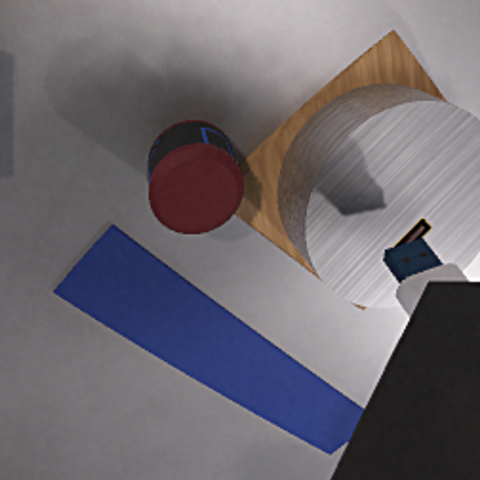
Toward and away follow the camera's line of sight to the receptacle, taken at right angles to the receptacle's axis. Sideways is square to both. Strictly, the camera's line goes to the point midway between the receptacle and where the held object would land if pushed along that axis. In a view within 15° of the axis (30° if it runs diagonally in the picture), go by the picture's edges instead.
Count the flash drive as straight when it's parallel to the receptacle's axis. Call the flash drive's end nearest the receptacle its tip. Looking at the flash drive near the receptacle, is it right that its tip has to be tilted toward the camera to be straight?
No

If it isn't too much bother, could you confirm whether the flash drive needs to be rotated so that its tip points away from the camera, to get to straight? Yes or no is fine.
Yes

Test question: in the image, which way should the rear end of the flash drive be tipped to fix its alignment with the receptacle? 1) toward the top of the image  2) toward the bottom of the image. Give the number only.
1

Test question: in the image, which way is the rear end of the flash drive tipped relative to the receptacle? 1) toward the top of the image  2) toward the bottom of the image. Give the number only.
2

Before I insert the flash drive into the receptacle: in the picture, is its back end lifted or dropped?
Dropped

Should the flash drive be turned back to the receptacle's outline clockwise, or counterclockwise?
counterclockwise

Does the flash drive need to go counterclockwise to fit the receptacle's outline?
Yes

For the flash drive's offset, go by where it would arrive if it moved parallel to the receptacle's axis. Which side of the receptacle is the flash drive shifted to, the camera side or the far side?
The camera side, 7.6 mm.

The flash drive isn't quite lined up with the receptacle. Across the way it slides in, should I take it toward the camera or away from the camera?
away
